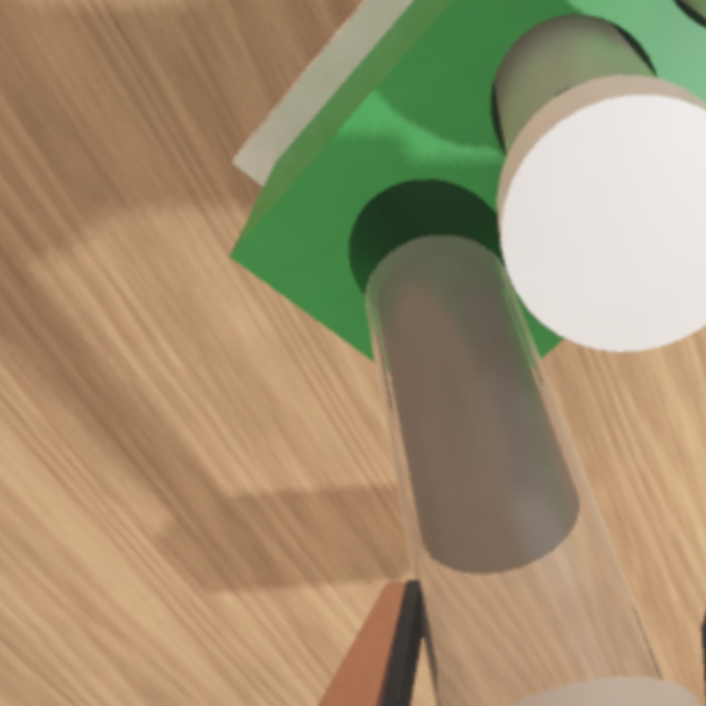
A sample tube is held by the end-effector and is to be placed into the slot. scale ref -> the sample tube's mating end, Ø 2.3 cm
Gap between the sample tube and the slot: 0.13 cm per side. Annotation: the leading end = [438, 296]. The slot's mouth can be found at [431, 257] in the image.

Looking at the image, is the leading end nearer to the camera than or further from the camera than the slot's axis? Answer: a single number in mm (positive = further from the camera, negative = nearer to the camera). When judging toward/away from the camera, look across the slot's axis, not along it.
4.7

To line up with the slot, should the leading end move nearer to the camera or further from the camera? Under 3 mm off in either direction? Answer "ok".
Nearer

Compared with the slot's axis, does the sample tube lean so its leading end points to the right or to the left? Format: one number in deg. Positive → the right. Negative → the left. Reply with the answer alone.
-9

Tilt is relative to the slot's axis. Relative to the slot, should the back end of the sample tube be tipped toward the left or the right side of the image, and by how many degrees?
Toward the left side, 9 degrees

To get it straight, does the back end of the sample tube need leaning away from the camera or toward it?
Toward the camera

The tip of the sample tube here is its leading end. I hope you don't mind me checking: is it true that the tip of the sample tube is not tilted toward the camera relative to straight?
No

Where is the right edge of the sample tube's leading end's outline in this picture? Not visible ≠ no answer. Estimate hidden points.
[502, 293]

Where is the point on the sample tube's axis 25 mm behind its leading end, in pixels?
[466, 394]

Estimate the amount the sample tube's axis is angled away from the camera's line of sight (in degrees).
34 degrees

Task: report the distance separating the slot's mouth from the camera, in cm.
14.7 cm

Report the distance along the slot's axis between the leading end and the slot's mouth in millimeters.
4.1 mm

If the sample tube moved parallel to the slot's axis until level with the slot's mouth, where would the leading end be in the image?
[438, 285]

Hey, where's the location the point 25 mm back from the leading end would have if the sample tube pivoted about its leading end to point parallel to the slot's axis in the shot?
[438, 375]
